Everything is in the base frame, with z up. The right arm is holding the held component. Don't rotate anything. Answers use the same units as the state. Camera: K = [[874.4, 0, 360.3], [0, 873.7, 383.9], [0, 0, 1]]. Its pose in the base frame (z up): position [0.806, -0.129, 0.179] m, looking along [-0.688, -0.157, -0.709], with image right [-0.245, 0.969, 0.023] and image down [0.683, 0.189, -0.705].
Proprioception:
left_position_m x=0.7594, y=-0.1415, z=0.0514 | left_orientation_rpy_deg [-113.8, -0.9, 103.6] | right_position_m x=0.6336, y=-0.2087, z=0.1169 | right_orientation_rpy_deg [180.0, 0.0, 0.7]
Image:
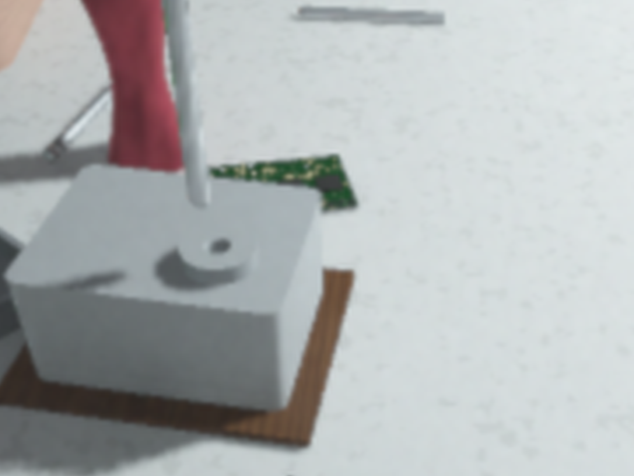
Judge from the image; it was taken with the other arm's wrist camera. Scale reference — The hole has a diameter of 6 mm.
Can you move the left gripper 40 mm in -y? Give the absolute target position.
x=0.7594, y=-0.1815, z=0.0514
